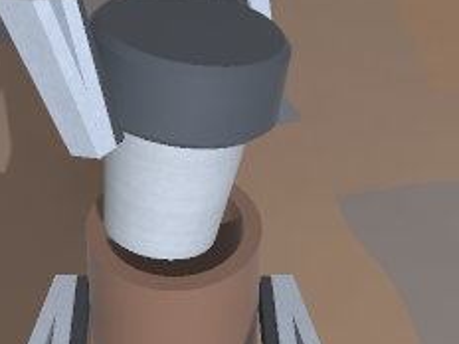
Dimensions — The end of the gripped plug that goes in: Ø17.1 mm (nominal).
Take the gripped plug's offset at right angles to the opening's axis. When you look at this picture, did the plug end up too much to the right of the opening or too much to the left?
left
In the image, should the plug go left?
No
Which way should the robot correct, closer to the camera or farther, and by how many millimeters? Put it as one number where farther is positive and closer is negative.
+2.5 mm
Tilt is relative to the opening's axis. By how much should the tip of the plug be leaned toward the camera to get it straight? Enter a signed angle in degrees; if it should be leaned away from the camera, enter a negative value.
-11°
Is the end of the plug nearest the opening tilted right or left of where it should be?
left
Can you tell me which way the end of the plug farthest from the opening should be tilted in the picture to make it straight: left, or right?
Left
